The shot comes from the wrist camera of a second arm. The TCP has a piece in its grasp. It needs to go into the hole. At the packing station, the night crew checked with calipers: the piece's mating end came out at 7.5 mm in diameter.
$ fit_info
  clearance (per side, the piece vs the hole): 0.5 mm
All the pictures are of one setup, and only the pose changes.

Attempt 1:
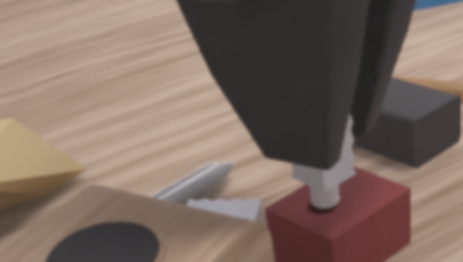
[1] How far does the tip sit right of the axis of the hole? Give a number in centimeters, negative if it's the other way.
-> 0.1
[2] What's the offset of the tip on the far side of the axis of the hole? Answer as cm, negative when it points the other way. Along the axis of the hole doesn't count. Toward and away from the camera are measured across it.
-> -0.6
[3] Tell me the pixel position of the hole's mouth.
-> x=321, y=205

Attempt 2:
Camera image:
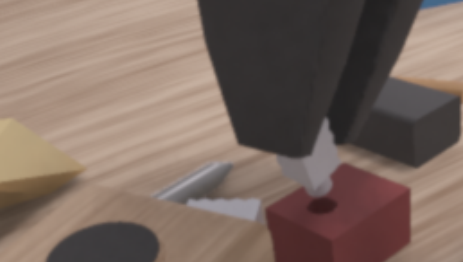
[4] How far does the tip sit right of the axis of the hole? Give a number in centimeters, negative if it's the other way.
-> 0.0
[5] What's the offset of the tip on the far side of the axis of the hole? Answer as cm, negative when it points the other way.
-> 0.4
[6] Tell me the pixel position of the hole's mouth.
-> x=321, y=205

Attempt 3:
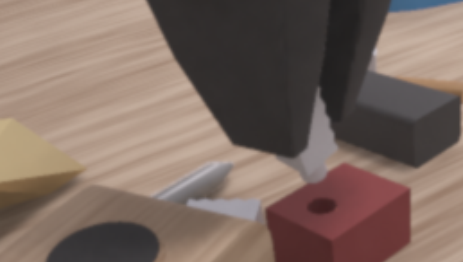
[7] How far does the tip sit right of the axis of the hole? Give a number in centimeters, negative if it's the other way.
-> -0.1
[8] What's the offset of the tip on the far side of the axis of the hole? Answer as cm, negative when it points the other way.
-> -0.2
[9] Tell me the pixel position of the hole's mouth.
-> x=321, y=205

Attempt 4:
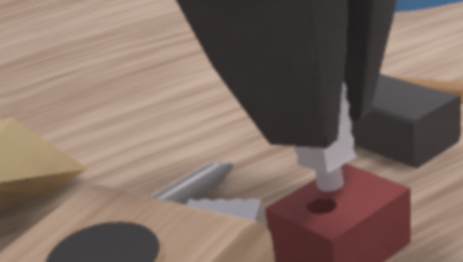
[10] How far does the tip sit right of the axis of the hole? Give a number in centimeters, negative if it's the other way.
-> 0.3
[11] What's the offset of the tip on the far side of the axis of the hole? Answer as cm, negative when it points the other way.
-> 0.7
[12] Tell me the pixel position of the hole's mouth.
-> x=321, y=205

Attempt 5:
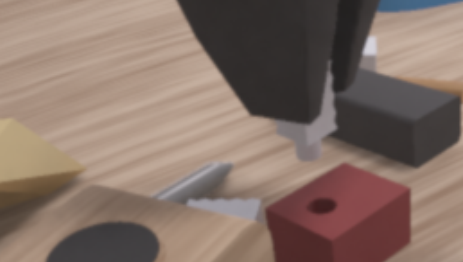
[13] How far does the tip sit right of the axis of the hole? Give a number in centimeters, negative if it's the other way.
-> -0.2
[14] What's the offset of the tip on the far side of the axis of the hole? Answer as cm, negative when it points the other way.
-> 0.9
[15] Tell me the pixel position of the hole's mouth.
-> x=321, y=205

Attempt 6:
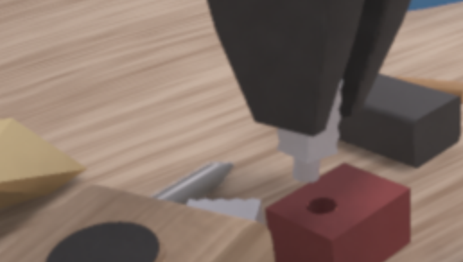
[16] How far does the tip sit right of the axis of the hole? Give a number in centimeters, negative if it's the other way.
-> -0.4
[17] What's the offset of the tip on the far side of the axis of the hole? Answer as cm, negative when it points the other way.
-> 0.4
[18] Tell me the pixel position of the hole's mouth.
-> x=321, y=205

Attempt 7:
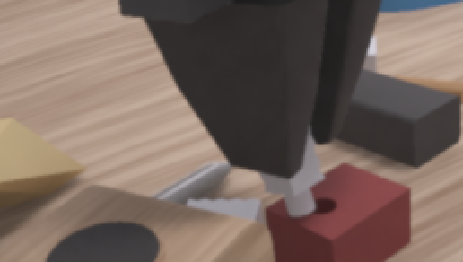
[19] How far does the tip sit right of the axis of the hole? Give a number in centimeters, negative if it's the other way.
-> -0.6
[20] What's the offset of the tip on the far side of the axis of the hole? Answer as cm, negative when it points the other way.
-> -0.3
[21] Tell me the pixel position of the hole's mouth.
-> x=321, y=205

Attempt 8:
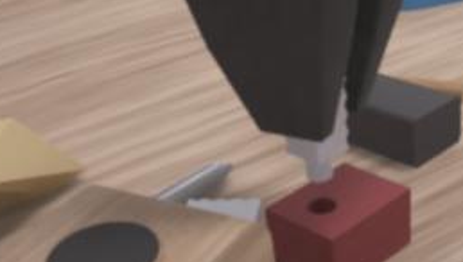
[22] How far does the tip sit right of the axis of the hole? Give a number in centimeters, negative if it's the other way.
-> 0.0
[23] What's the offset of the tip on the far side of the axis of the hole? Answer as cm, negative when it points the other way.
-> 0.0
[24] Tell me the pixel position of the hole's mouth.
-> x=321, y=205
